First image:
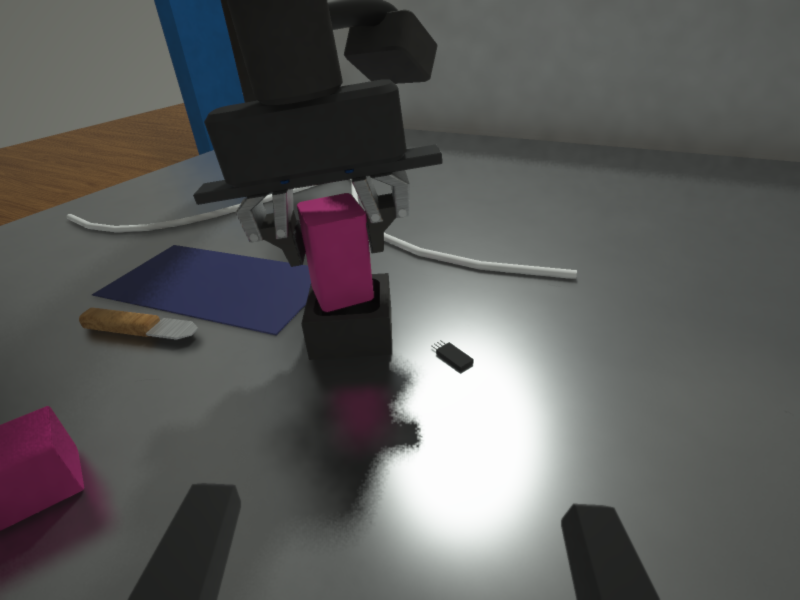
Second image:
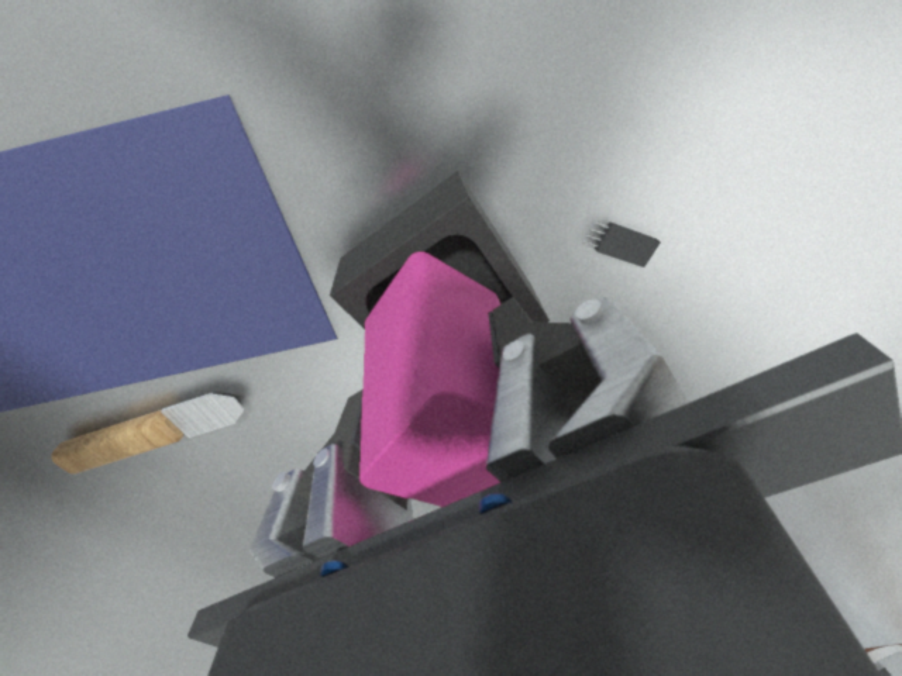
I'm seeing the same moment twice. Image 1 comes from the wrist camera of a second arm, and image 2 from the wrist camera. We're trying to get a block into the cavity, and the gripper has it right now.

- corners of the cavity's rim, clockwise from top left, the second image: (355, 299), (462, 224), (528, 319), (431, 376)
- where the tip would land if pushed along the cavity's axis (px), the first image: (342, 294)
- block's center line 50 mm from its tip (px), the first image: (332, 221)
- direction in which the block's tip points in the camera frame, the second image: [-0.14, -0.62, 0.77]
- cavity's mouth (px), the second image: (445, 309)
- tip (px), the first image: (342, 291)
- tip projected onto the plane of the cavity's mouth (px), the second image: (431, 309)
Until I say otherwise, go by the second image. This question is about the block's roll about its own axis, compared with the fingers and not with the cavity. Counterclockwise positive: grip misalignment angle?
+17°
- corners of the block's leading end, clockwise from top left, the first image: (311, 284), (358, 272), (374, 299), (324, 313)
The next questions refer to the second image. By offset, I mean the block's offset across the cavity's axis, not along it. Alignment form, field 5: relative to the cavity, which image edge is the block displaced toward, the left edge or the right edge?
Left edge
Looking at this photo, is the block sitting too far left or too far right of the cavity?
It's sitting too far left.
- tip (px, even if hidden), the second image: (431, 312)
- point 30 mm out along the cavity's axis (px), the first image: (342, 254)
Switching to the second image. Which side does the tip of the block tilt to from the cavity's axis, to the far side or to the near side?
near side
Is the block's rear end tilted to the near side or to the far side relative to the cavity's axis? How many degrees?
far side, 3°
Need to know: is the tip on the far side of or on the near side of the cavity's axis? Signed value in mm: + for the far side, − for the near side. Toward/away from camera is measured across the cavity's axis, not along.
-0.6
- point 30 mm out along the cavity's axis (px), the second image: (453, 366)
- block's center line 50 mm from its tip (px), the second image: (453, 432)
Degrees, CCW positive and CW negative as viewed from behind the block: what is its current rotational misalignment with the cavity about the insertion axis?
20°
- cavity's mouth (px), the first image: (348, 296)
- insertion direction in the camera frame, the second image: [-0.09, -0.59, 0.80]
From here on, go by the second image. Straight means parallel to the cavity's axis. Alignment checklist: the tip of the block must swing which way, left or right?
right
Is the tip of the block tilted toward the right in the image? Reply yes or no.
no
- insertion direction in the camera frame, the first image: [0.05, 0.83, 0.55]
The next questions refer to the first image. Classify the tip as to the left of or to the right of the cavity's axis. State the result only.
left
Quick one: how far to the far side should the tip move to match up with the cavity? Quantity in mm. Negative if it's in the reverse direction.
-3.2
